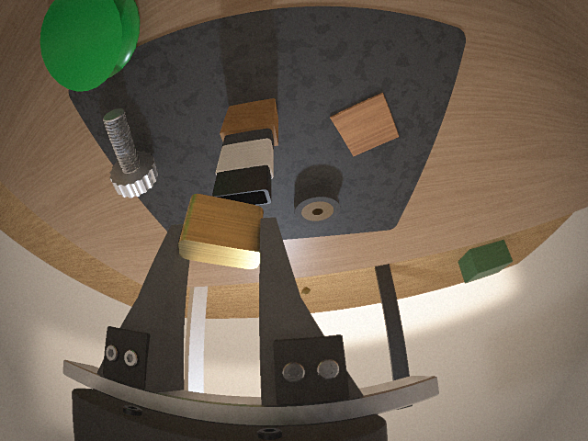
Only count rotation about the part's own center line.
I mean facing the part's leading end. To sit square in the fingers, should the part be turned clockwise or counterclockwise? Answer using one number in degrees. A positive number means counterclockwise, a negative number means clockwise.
-24
